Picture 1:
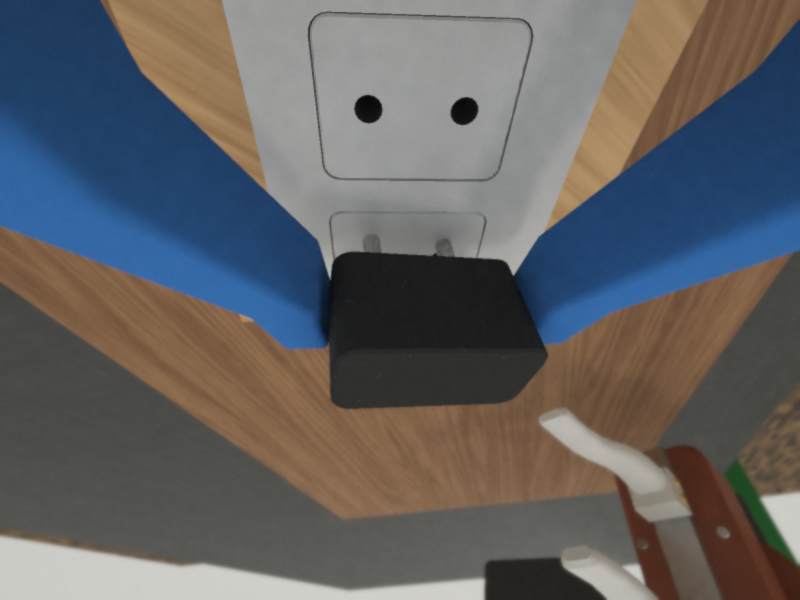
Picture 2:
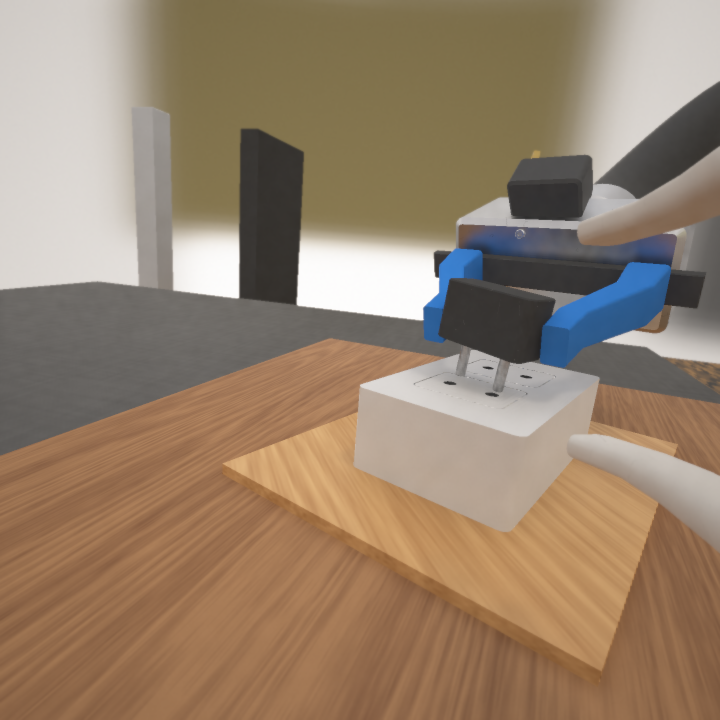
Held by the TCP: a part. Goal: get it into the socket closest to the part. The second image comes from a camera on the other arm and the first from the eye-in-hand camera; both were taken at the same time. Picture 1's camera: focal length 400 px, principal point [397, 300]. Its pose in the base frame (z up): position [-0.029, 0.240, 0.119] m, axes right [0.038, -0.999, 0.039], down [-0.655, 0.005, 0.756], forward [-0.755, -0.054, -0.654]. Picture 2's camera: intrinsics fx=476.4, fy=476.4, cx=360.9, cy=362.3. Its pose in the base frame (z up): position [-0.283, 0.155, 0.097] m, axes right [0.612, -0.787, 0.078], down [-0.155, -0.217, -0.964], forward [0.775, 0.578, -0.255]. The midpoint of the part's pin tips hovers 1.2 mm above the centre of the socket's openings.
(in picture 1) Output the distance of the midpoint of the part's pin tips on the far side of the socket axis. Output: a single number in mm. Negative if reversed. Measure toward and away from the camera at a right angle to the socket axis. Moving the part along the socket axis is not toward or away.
-7.2
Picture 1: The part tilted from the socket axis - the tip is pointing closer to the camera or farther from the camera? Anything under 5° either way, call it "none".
none
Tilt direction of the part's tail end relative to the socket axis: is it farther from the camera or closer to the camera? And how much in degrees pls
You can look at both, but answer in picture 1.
farther, 1°
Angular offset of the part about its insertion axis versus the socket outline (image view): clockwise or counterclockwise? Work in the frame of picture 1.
clockwise
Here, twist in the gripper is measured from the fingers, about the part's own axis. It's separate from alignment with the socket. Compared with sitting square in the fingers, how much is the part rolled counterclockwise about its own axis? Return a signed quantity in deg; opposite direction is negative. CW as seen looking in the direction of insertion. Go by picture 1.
-10
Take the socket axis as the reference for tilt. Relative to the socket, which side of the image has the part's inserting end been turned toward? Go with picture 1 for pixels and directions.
Left
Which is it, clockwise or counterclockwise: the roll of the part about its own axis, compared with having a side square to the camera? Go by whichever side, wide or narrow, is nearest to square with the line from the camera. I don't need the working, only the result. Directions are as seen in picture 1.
clockwise
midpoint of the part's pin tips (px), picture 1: [407, 241]
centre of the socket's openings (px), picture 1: [405, 259]
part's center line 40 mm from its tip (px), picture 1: [437, 378]
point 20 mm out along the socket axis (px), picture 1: [410, 316]
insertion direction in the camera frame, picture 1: [-0.04, -0.76, 0.65]
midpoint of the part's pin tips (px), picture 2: [478, 382]
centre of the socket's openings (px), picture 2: [470, 388]
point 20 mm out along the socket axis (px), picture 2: [477, 341]
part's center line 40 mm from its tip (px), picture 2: [500, 290]
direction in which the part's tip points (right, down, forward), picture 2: [-0.15, 0.94, 0.31]
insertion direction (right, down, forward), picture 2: [-0.08, 0.96, 0.25]
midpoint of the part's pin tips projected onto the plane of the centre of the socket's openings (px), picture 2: [477, 385]
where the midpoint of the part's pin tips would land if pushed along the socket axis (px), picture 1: [407, 238]
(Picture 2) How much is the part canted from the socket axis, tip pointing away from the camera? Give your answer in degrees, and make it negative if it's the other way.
2
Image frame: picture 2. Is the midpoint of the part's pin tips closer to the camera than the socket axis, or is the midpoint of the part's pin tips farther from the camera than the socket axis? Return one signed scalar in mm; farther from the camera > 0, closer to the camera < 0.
6.7
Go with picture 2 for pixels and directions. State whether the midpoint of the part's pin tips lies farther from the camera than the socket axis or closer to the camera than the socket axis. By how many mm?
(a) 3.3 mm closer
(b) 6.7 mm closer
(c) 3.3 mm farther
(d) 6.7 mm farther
d
